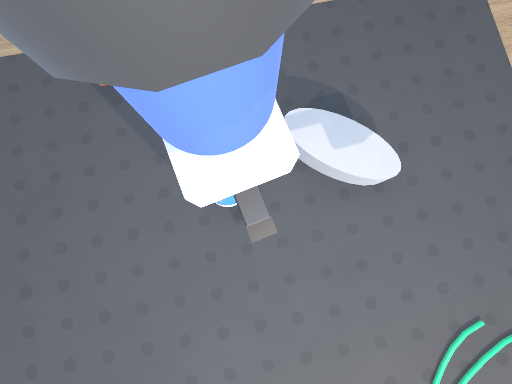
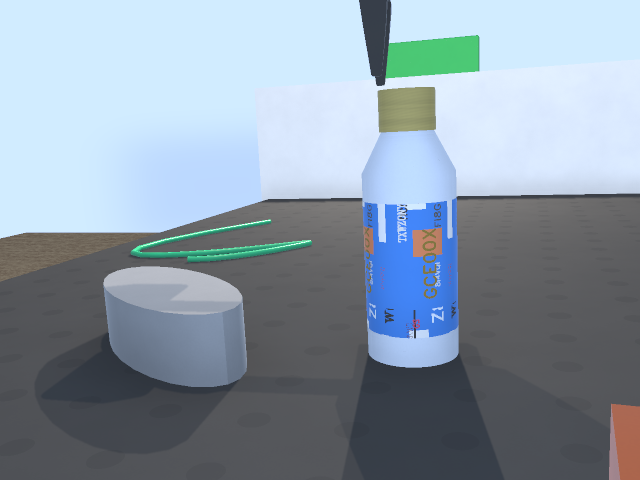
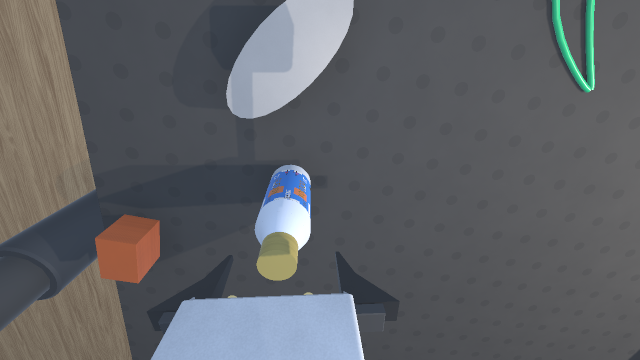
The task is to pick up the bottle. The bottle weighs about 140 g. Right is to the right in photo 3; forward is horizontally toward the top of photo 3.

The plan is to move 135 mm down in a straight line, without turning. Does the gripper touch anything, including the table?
Yes
